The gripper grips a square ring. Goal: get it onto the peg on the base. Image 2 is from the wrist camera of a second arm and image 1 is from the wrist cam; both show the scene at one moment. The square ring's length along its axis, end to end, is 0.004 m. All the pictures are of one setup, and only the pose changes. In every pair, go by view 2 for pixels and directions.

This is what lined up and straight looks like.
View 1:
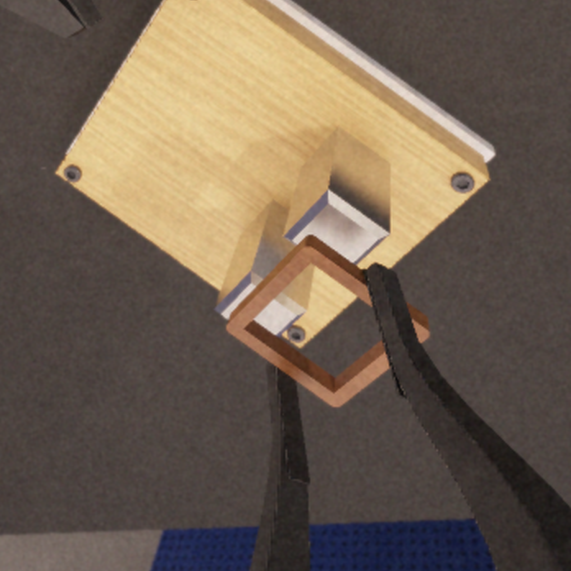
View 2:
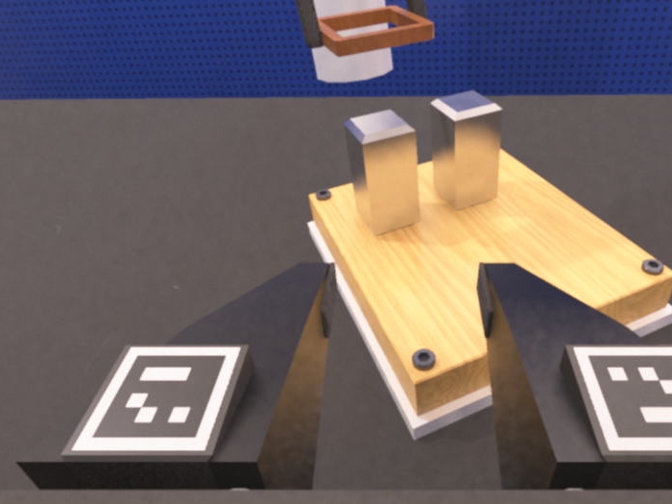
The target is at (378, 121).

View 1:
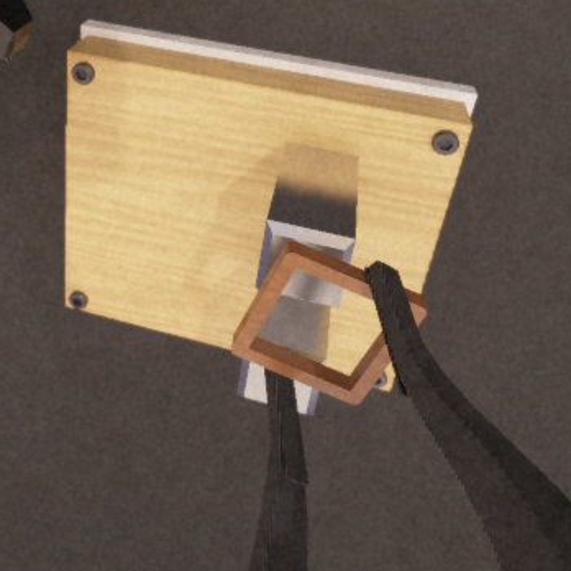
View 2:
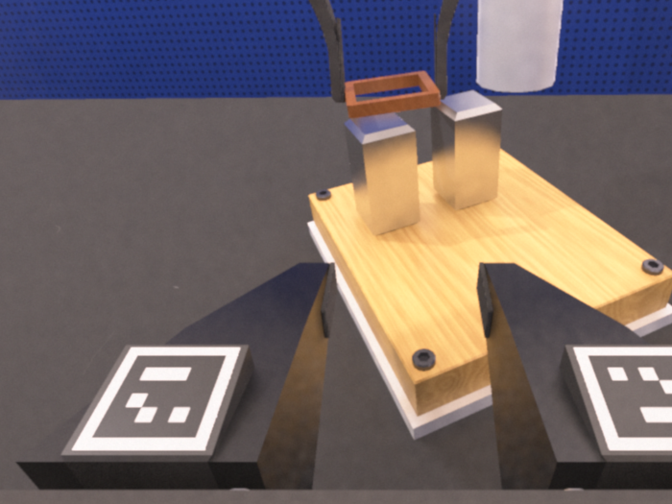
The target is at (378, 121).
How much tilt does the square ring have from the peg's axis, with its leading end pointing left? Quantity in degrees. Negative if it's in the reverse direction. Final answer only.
-2
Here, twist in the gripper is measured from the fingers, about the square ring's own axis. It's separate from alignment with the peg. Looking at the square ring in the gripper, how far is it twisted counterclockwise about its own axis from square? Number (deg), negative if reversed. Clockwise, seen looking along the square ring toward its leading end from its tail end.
11
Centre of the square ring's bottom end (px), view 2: (390, 99)
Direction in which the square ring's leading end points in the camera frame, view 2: [0.11, 0.85, 0.52]

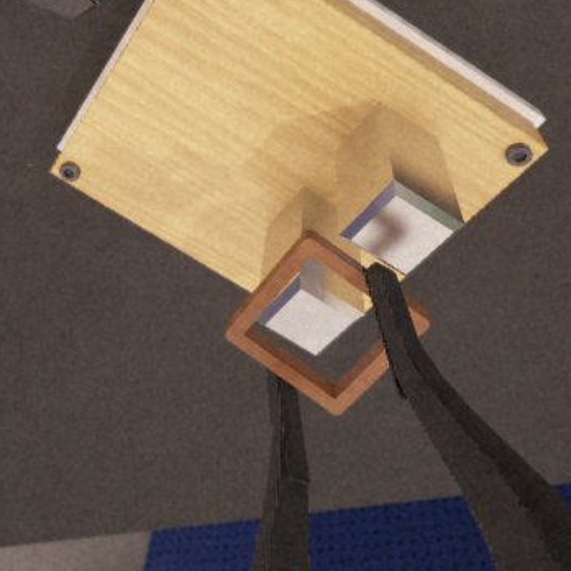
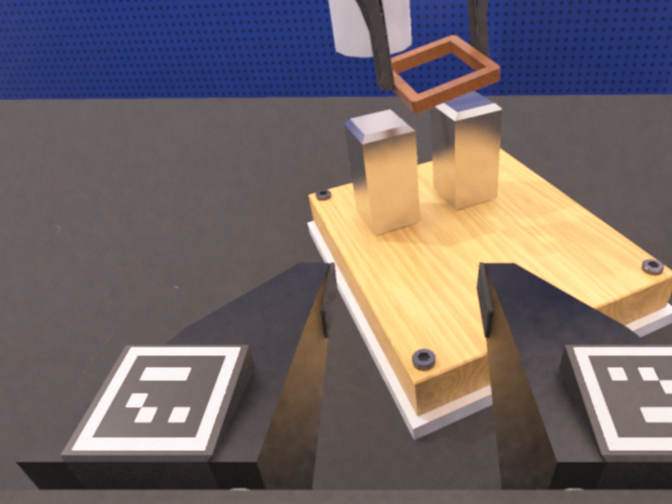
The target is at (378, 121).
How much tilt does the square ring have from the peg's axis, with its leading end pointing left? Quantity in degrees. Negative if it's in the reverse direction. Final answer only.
-6
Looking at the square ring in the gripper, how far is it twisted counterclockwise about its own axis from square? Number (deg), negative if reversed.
1
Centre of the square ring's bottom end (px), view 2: (436, 78)
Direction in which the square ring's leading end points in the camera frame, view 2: [0.17, 0.69, 0.71]

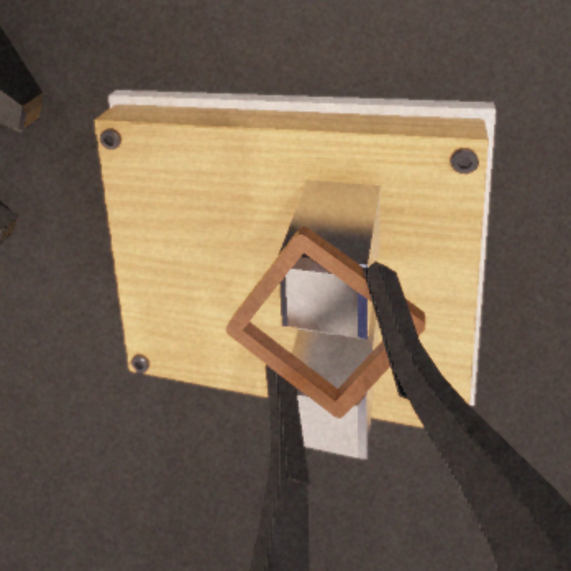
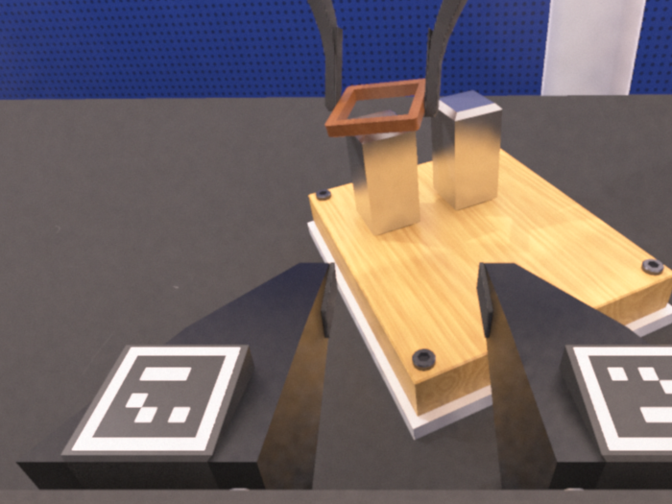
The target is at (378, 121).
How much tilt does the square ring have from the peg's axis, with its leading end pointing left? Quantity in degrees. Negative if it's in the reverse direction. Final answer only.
-6
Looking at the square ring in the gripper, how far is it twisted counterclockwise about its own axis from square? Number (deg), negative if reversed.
5
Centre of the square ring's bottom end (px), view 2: (381, 113)
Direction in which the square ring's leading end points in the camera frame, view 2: [0.17, 0.77, 0.61]

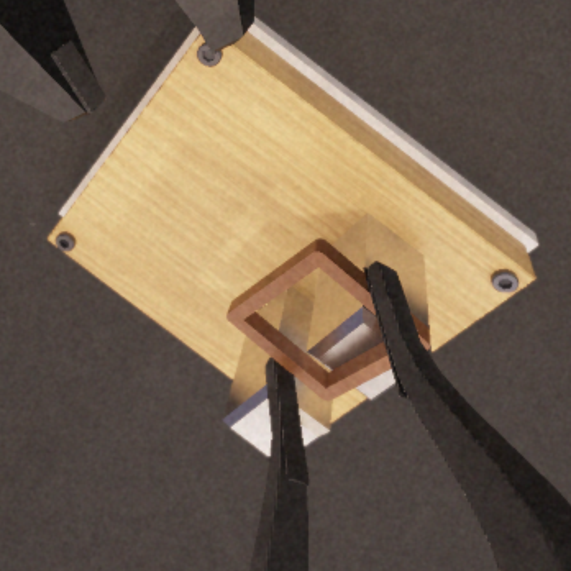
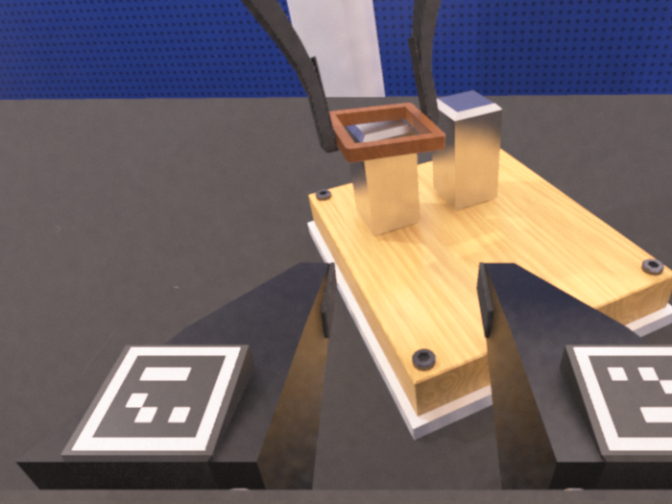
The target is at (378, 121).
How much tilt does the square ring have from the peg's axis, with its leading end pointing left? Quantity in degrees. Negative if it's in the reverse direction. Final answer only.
4
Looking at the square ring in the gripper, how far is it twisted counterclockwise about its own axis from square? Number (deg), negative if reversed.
-6
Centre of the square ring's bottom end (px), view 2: (382, 136)
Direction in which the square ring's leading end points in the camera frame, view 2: [-0.01, 0.83, 0.55]

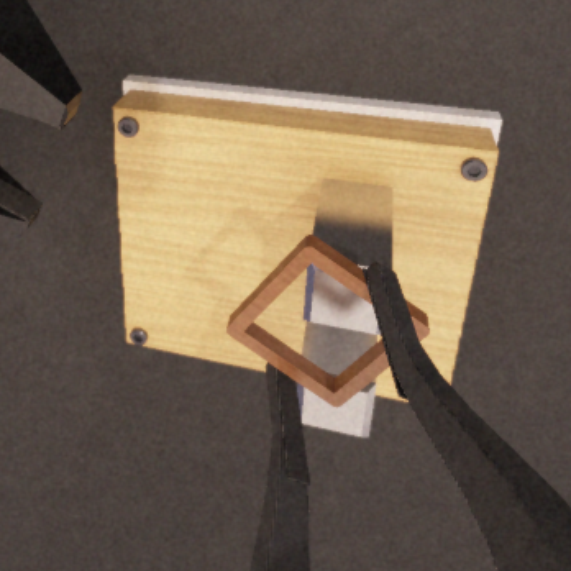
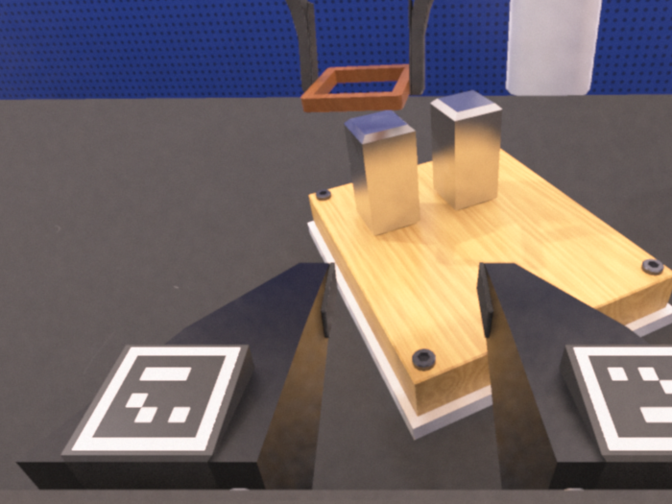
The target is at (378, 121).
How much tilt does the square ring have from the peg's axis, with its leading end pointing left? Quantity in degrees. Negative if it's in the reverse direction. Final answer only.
-1
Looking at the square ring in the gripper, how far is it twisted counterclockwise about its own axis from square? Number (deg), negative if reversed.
0
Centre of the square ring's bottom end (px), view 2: (363, 94)
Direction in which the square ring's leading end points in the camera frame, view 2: [0.08, 0.82, 0.56]
